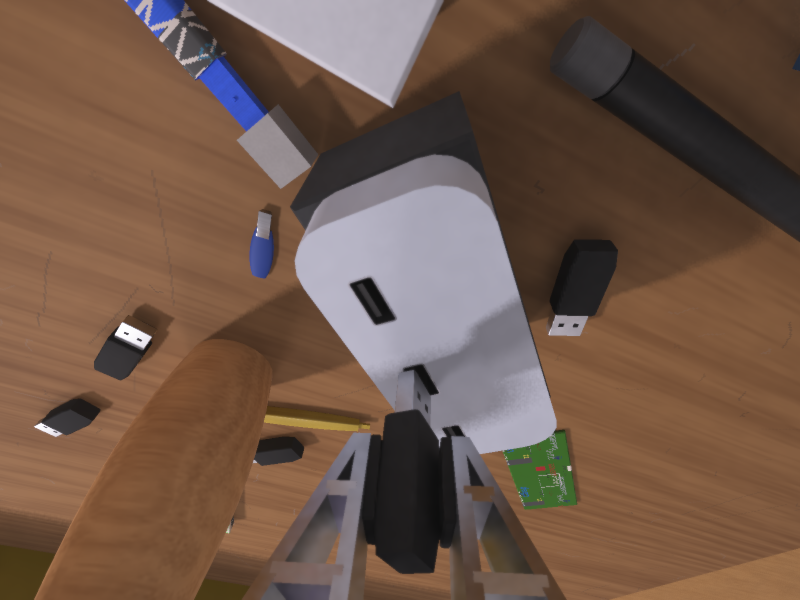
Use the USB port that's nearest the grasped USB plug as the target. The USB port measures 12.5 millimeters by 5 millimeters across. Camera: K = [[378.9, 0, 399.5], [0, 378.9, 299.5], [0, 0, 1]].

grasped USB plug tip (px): x=415, y=384
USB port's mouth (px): x=421, y=381
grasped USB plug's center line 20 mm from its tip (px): x=411, y=460
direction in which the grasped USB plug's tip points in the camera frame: [0.07, -0.65, 0.75]
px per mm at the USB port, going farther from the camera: 2.5
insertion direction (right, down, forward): [0.04, -0.65, 0.76]

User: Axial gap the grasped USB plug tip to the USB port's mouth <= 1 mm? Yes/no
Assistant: yes
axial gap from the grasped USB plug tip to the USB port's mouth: 0.2 mm
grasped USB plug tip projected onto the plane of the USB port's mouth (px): x=415, y=384
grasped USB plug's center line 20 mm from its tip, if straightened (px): x=413, y=460

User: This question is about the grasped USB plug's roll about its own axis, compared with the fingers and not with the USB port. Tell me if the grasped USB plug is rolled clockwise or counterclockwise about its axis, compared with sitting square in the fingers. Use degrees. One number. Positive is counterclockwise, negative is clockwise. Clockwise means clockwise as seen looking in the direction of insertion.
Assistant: 22

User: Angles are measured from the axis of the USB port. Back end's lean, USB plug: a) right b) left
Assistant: b

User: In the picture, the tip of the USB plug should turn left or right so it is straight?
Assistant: left

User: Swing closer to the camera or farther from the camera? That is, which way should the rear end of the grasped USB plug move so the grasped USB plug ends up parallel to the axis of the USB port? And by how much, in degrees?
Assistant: 1° closer

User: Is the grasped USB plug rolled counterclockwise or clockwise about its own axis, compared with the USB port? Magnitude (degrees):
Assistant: 1° clockwise

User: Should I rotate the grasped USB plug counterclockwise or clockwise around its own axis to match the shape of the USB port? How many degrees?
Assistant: 1° counterclockwise

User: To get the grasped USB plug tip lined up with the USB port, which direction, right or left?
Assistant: right

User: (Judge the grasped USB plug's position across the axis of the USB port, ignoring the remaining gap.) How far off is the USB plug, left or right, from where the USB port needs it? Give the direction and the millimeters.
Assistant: 1.7 mm left

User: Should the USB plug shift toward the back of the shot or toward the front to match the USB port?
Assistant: Toward the front
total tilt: 2°
